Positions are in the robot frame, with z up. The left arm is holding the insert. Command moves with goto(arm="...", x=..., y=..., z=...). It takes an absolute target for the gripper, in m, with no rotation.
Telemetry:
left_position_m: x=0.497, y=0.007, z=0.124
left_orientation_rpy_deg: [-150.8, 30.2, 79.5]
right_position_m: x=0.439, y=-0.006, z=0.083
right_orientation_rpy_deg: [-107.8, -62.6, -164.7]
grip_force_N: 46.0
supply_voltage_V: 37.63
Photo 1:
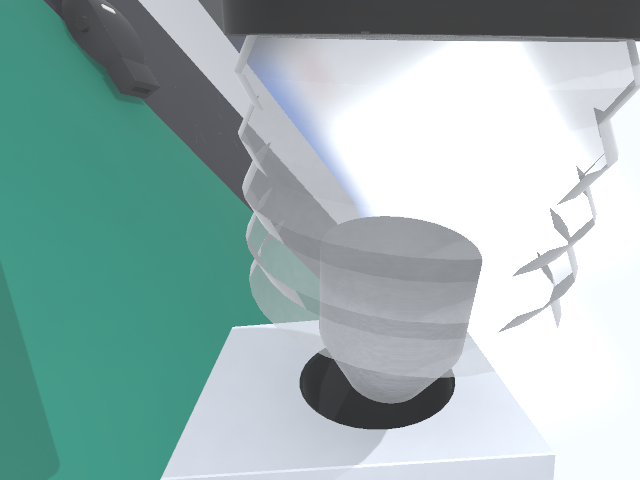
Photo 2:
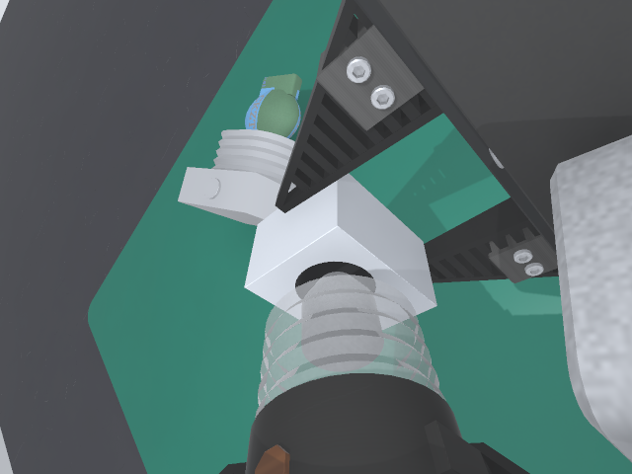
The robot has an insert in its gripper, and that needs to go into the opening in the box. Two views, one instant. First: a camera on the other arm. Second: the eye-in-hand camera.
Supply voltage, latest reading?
37.63 V
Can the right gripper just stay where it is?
goto(arm="right", x=0.439, y=-0.006, z=0.083)
